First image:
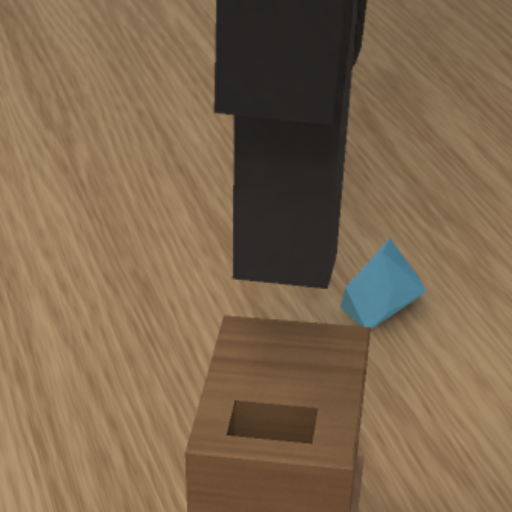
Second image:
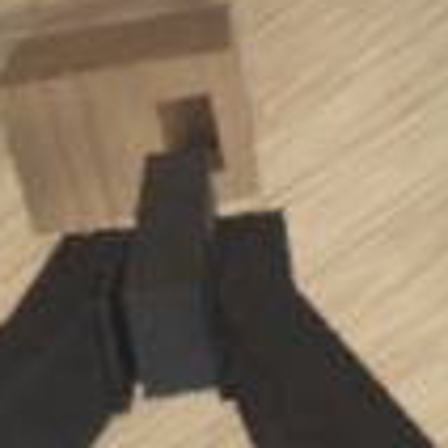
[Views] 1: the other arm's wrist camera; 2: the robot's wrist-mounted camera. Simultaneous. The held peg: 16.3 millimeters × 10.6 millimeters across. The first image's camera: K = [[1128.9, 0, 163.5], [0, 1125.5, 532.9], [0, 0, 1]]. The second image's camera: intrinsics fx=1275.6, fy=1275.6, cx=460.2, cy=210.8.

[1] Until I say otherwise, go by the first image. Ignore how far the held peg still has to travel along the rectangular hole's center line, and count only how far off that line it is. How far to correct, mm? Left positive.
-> 1.2 mm
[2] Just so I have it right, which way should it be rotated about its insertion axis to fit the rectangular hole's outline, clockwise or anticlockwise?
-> Anticlockwise
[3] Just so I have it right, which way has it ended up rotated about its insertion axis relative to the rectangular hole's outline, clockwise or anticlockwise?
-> Clockwise
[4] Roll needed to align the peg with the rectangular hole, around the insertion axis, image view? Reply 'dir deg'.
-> ccw 3
